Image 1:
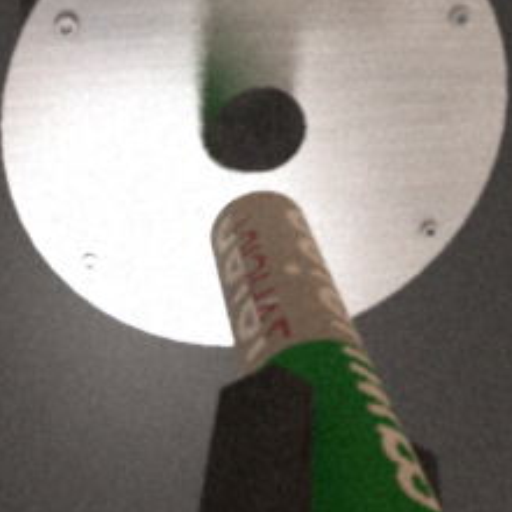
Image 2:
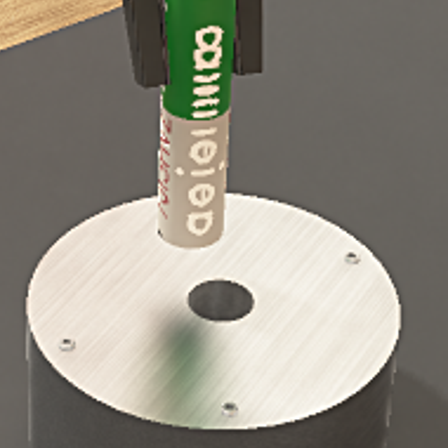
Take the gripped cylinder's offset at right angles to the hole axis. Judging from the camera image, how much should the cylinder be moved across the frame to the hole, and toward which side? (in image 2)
10.5 mm toward the right
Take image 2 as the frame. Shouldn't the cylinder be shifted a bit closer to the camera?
Yes
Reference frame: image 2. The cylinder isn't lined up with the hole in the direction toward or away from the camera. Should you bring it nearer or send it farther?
Nearer
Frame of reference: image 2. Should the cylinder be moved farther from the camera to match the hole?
No
